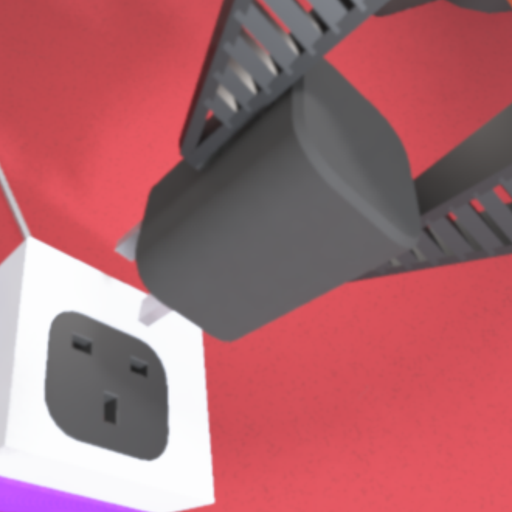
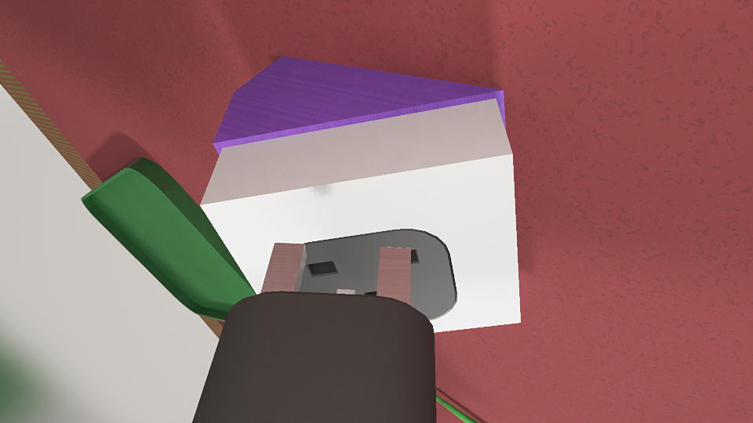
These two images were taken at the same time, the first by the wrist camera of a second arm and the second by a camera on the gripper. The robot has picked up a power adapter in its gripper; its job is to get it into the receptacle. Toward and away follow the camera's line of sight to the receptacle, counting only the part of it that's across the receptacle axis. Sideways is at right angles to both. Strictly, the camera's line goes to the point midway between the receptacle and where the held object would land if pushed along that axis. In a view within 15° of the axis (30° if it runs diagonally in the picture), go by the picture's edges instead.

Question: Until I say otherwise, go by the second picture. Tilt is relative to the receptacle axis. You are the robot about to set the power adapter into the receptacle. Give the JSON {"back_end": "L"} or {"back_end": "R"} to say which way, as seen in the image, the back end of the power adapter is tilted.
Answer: {"back_end": "L"}
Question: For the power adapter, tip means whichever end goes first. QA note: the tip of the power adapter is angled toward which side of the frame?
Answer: Right
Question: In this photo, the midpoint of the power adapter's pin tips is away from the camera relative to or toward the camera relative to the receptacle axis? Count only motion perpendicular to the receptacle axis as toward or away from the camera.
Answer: toward
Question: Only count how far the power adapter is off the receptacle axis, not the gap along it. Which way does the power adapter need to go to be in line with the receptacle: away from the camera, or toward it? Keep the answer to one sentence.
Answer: It needs to go away from the camera.
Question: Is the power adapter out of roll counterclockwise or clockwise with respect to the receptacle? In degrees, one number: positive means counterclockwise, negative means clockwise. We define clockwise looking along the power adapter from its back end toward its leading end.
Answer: -12
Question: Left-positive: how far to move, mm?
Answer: -6.2 mm
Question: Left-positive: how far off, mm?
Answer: 6.2 mm
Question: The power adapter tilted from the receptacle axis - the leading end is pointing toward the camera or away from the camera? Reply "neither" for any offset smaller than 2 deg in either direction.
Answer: neither
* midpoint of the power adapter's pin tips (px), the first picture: [147, 295]
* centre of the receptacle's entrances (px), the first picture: [111, 384]
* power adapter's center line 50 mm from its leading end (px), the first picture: [292, 190]
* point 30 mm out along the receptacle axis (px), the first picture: [187, 345]
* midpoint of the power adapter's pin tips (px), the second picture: [345, 278]
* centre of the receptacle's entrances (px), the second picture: [370, 285]
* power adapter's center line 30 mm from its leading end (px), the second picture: [327, 409]
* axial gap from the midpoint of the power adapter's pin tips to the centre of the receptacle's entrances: 15.6 mm
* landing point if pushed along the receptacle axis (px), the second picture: [349, 228]
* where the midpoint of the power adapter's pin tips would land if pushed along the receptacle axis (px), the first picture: [113, 317]
